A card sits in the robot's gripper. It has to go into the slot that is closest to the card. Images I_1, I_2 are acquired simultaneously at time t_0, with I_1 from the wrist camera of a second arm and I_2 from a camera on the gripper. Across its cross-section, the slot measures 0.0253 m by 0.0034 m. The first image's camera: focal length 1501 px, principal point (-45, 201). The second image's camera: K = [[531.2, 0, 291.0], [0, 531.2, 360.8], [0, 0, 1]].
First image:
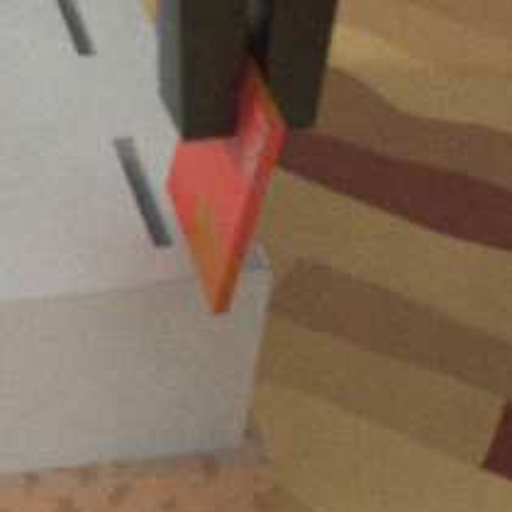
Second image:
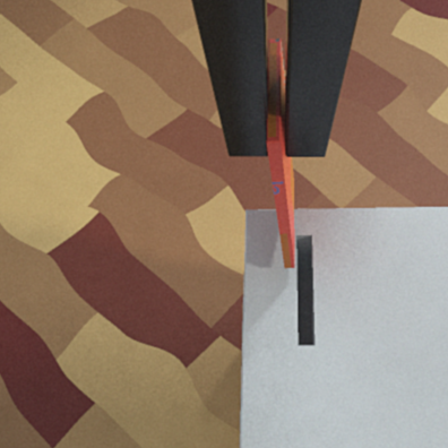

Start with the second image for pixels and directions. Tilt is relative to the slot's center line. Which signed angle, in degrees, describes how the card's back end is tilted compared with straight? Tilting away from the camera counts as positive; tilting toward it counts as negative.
+6°
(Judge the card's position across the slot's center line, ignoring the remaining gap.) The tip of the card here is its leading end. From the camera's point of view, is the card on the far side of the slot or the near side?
The far side
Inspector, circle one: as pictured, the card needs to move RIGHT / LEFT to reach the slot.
Right
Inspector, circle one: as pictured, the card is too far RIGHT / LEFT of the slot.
Left
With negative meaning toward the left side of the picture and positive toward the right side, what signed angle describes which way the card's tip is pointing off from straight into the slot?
+3°
